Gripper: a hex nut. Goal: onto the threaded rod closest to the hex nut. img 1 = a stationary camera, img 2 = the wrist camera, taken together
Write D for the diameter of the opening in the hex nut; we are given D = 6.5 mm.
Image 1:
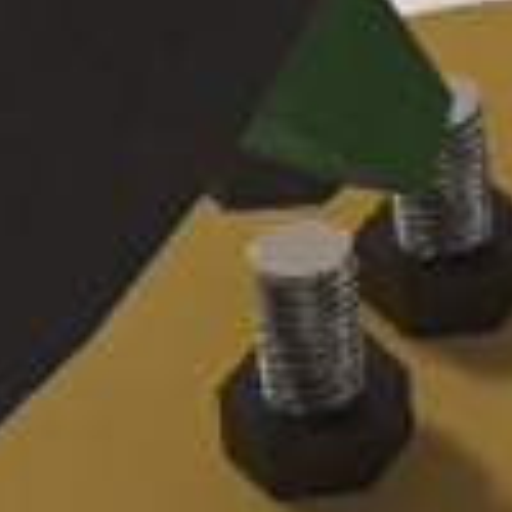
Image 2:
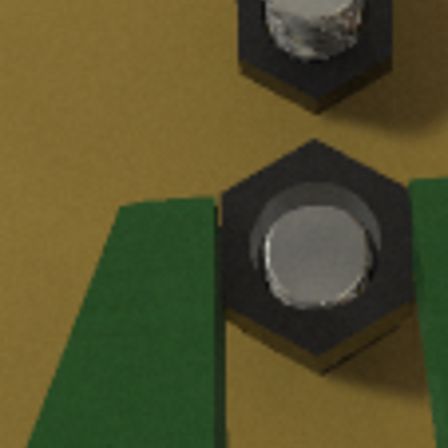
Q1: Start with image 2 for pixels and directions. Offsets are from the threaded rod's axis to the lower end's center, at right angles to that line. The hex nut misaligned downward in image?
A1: Yes
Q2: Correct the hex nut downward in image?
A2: No
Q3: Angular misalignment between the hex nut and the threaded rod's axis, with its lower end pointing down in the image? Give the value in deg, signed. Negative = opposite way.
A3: 4
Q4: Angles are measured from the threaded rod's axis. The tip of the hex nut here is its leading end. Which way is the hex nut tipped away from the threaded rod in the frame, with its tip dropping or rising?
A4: dropping
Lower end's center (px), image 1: (276, 167)
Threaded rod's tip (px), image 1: (300, 248)
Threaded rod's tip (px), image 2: (317, 251)
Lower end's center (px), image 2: (317, 266)
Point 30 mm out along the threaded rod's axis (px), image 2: (309, 147)
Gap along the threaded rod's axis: 7 mm
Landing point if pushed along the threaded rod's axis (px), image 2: (319, 283)
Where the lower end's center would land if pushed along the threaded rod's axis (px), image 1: (286, 265)
